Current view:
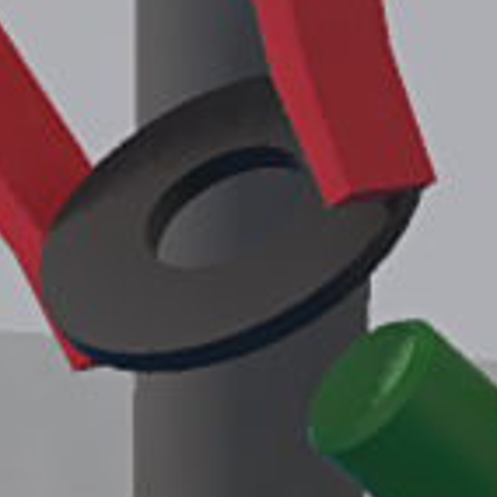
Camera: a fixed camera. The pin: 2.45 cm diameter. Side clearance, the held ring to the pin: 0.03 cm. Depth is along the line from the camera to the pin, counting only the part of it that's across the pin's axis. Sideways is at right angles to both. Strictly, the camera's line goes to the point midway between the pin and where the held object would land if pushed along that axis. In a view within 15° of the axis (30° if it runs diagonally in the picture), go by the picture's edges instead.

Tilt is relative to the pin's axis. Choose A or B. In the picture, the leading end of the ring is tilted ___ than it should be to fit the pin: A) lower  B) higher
A
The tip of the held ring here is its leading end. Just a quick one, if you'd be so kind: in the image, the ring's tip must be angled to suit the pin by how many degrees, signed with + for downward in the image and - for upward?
-15°
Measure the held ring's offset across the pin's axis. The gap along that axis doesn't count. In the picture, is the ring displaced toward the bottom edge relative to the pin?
No
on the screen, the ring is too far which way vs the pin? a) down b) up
b
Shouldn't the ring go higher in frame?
No
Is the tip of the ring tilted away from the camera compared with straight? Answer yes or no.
yes
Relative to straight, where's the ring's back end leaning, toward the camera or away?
It's leaning toward the camera.
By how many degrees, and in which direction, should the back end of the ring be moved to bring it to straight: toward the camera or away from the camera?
14°, away from the camera
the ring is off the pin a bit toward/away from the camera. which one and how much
away, 11.7 mm
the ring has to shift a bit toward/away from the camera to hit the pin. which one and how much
toward, 11.7 mm
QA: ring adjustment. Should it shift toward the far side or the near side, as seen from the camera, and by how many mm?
Near side, 11.7 mm
